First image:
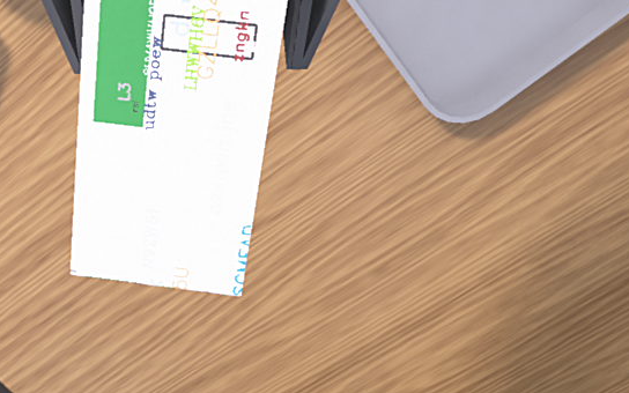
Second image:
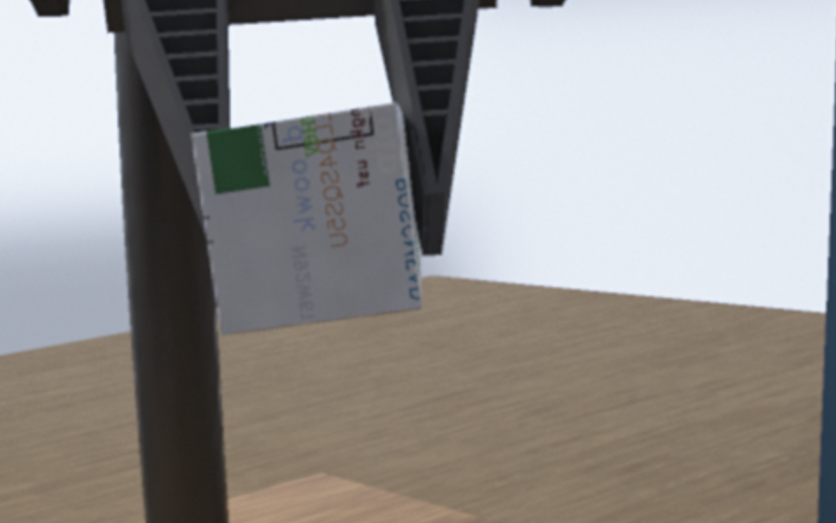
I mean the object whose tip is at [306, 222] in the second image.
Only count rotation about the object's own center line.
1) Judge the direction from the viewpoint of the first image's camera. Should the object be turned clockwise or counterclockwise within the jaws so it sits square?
Counterclockwise
